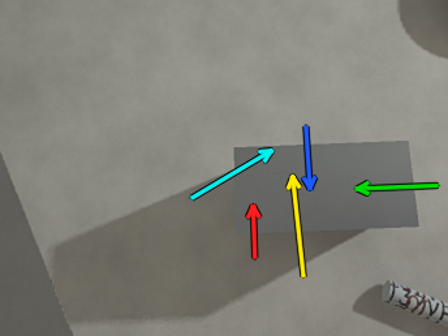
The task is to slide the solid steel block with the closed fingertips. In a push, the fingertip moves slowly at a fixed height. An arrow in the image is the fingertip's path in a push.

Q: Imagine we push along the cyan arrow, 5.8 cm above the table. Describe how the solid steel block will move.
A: It slides, and turns clockwise by about 15° (seen from above).
